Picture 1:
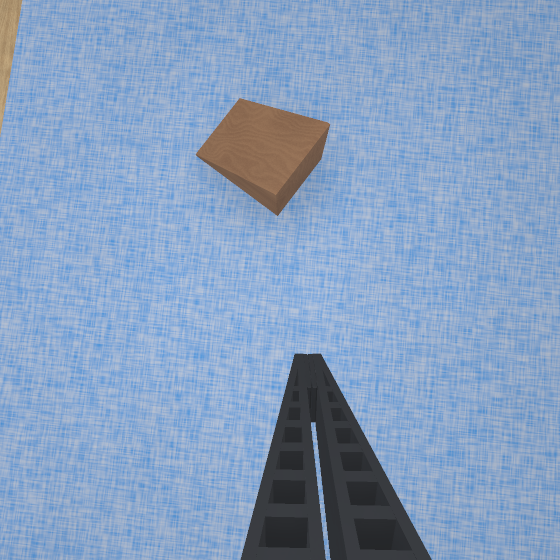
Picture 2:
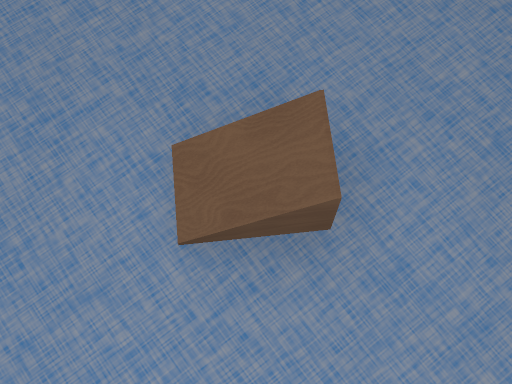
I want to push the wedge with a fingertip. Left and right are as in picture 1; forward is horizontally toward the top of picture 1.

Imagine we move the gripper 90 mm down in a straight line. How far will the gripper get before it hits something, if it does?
About 84 mm
